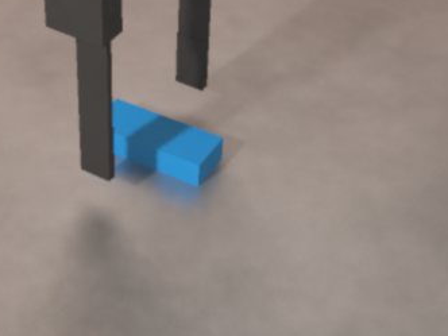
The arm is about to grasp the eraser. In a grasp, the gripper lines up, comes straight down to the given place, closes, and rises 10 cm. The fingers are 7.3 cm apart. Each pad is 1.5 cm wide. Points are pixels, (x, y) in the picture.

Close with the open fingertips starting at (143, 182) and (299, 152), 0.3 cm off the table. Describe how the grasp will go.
A finger catches its edge, and pushes it aside.
